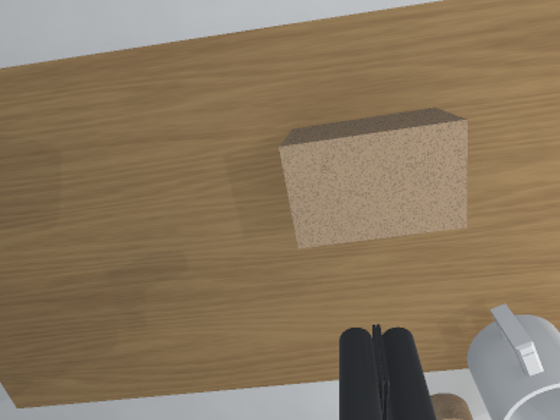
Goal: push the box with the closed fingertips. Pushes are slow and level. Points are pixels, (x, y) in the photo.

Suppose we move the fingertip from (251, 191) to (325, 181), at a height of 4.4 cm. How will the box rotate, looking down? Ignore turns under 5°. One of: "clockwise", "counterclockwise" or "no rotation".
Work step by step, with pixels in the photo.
In the photo, it goes mostly right.
The center of mass is at (371, 173).
The push's line passes through the center of mass.
Pushing right, through the center of mass, slides it with almost no turn.
Answer: no rotation
